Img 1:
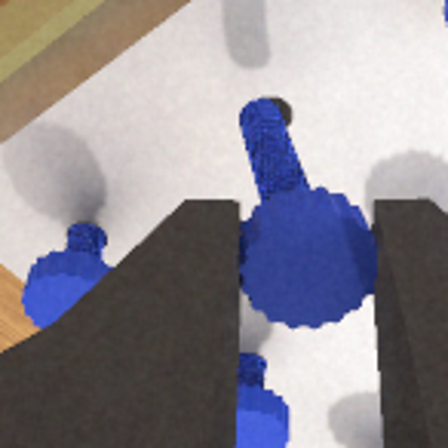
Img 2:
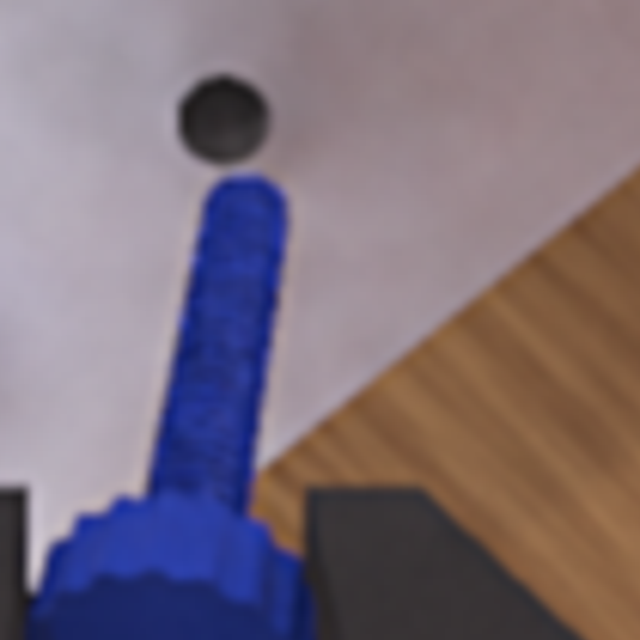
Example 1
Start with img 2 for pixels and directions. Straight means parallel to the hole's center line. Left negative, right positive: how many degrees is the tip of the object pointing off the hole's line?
10°
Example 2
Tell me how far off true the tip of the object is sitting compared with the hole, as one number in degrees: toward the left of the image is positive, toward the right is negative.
-10°
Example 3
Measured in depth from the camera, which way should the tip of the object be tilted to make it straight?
Away from the camera
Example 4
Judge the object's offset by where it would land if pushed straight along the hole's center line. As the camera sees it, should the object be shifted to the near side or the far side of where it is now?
the near side
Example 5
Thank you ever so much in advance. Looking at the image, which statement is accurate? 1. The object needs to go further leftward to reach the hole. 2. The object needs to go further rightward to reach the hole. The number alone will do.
1
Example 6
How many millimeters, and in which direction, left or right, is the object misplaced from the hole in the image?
0.6 mm, right
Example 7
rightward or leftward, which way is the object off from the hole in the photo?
rightward
